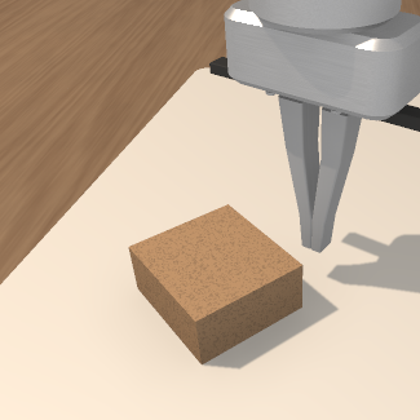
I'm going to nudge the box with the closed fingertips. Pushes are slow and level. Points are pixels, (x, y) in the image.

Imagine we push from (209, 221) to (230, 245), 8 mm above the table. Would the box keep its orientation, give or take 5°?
No.
